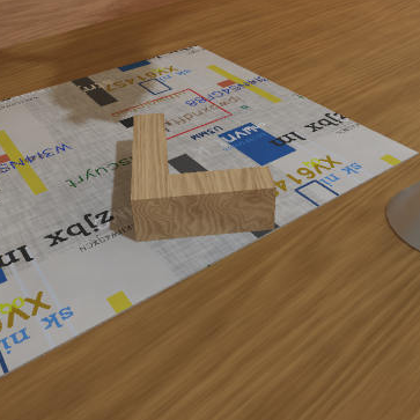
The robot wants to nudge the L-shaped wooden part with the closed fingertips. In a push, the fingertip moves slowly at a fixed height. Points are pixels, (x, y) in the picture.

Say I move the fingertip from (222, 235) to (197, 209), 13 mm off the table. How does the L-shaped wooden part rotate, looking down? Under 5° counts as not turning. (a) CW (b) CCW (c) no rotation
c
